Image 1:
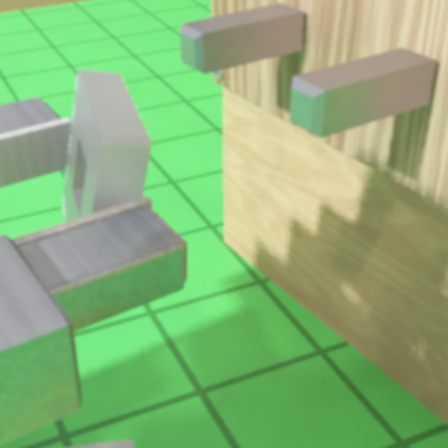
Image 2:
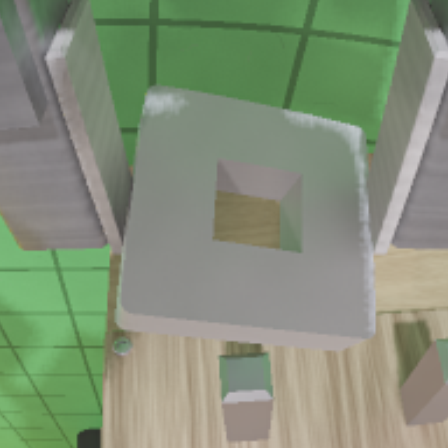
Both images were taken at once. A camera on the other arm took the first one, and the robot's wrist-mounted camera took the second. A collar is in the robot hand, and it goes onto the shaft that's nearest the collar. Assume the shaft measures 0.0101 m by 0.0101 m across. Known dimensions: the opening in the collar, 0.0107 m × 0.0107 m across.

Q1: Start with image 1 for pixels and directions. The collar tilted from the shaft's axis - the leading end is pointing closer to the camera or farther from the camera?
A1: closer
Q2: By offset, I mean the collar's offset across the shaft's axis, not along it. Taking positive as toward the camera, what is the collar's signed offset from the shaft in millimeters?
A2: -2 mm
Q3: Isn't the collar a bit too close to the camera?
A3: No
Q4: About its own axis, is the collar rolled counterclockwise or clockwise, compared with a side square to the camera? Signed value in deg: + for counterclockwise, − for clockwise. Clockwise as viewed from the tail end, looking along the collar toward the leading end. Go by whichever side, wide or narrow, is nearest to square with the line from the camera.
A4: -28.3
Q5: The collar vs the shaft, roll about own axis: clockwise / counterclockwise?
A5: clockwise
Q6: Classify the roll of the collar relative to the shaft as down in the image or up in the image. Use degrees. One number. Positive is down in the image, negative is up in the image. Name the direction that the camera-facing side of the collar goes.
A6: +4.4
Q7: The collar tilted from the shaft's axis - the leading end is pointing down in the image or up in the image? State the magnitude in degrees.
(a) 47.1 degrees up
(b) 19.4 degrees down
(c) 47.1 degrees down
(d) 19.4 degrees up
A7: b
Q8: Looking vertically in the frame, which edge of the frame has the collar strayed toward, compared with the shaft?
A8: The bottom edge
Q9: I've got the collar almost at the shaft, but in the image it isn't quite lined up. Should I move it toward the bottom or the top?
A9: top
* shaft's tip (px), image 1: (301, 108)
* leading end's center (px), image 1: (122, 179)
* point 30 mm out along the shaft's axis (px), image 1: (174, 145)
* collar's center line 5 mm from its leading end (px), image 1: (95, 178)
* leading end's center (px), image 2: (240, 230)
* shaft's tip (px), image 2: (245, 374)
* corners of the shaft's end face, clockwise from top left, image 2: (226, 359), (262, 356), (265, 389), (228, 392)
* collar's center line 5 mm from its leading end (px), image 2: (252, 215)
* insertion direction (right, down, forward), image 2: [0.00, 0.45, 0.89]
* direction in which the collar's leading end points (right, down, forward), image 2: [-0.29, 0.24, 0.93]
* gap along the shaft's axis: 41 mm
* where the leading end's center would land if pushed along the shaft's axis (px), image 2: (243, 356)
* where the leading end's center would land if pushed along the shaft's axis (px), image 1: (300, 126)
